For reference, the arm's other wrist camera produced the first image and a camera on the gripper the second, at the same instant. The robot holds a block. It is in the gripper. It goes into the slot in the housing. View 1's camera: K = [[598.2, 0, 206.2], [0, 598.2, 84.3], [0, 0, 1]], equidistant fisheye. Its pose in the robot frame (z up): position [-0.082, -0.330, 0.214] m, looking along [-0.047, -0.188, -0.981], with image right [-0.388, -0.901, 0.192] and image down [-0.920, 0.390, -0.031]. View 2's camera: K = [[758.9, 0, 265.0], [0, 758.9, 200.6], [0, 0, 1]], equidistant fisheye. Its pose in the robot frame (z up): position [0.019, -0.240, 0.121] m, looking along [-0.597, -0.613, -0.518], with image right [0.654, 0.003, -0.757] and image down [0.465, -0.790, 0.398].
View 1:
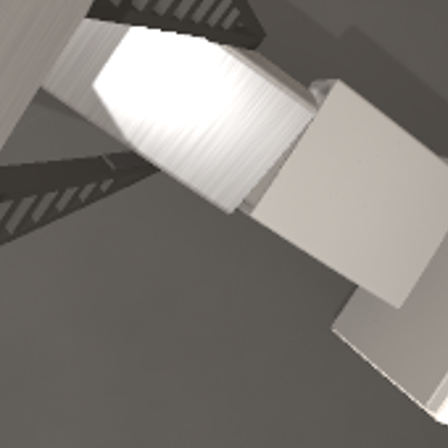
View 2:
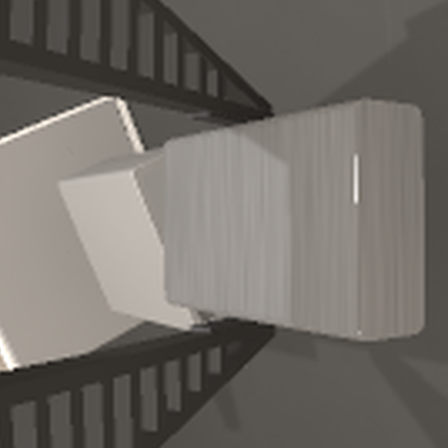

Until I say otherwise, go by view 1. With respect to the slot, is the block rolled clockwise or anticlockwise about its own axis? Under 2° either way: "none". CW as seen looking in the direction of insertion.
Clockwise
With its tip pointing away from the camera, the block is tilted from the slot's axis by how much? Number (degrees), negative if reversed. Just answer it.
0
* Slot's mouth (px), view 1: [284, 143]
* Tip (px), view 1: [271, 153]
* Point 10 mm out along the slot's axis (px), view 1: [260, 126]
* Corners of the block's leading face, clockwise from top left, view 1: [312, 91], [319, 109], [228, 217], [228, 191]
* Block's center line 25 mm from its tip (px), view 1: [208, 110]
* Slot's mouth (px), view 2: [198, 237]
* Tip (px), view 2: [192, 222]
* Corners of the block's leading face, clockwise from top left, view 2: [163, 139], [219, 142], [220, 301], [164, 305]
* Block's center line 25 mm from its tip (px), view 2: [238, 221]
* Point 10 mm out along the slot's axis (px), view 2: [215, 238]
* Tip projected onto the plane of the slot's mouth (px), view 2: [188, 222]
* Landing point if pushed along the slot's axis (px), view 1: [276, 157]
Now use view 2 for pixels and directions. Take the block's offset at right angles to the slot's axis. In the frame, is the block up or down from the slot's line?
It's up from the line in the frame.
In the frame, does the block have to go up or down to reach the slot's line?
It has to go down in the frame.
